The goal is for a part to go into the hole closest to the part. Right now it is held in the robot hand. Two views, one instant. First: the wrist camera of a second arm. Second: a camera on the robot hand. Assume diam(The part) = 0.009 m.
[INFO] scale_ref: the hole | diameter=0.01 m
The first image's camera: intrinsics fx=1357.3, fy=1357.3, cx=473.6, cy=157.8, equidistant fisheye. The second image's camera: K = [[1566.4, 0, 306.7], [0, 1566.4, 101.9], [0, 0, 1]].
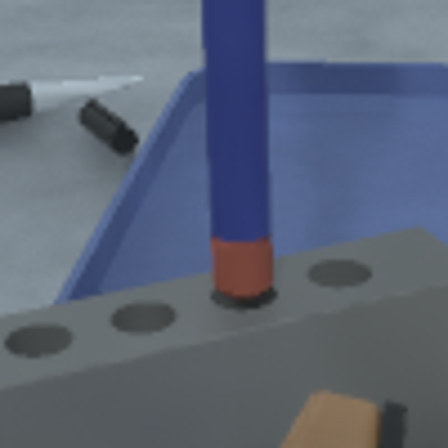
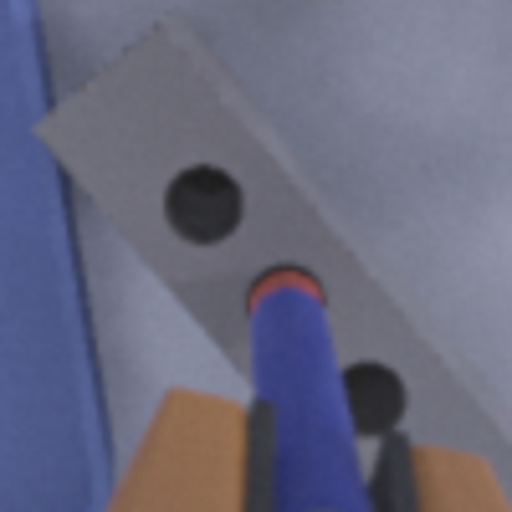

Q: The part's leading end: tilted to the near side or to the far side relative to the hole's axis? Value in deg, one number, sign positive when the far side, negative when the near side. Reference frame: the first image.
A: 0
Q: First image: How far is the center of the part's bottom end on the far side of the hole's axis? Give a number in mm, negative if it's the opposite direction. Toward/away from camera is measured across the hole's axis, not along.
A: 0.0
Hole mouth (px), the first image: [243, 295]
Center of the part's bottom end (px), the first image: [243, 287]
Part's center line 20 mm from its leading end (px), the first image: [238, 162]
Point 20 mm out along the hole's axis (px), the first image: [238, 170]
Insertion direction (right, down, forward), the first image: [-0.03, 0.93, 0.36]
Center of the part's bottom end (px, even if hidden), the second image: [286, 305]
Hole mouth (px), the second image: [286, 303]
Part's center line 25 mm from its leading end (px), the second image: [293, 360]
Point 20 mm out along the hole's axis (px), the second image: [291, 345]
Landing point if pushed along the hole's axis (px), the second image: [286, 303]
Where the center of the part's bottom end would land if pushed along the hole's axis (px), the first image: [243, 295]
